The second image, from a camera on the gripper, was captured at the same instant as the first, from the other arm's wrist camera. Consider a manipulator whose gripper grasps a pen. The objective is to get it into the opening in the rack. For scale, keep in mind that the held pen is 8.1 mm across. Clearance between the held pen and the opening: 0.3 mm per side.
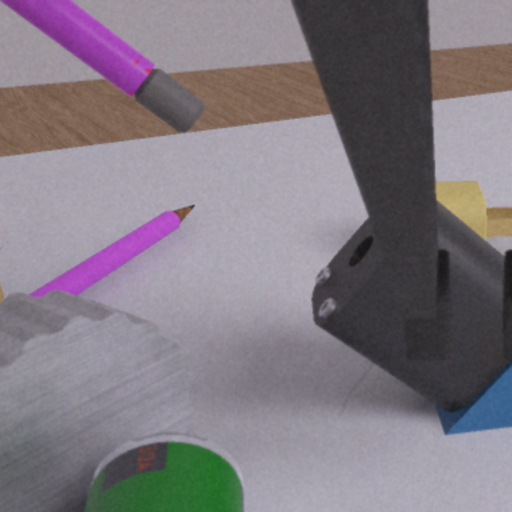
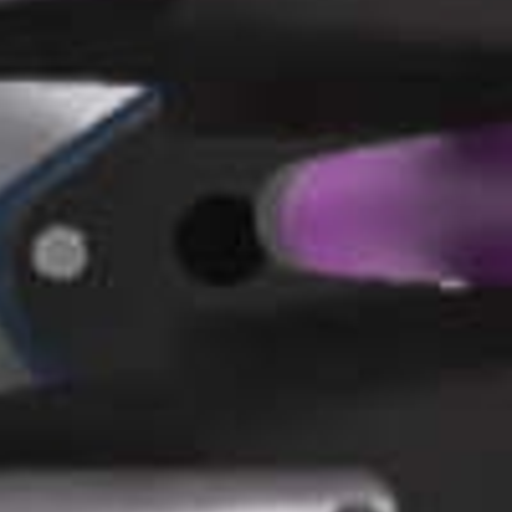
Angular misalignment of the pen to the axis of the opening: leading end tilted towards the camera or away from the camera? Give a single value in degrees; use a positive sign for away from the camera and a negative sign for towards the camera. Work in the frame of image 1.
0
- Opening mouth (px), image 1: (361, 251)
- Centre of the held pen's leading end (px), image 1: (195, 120)
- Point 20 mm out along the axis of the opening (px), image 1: (290, 198)
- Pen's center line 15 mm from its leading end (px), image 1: (128, 70)
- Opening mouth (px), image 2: (222, 240)
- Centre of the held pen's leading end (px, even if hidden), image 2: (308, 216)
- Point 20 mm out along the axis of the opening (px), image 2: (256, 240)
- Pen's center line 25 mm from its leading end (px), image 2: (380, 211)
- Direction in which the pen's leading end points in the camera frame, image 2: [-0.27, 0.05, 0.96]
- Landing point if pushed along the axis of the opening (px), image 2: (220, 221)
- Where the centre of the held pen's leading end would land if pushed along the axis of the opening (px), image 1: (362, 246)
